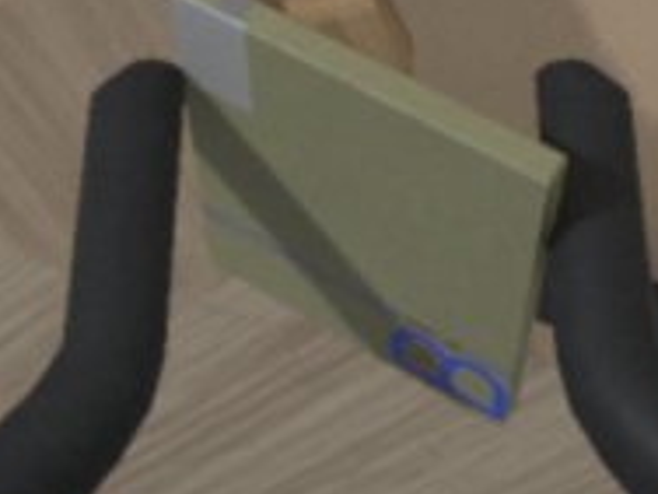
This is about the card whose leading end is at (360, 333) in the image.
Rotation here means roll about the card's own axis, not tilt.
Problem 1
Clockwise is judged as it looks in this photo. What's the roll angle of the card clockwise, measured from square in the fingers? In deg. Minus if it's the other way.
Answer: 32
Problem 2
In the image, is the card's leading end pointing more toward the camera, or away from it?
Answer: away
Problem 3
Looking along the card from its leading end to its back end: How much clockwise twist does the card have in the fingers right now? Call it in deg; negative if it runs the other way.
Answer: -32
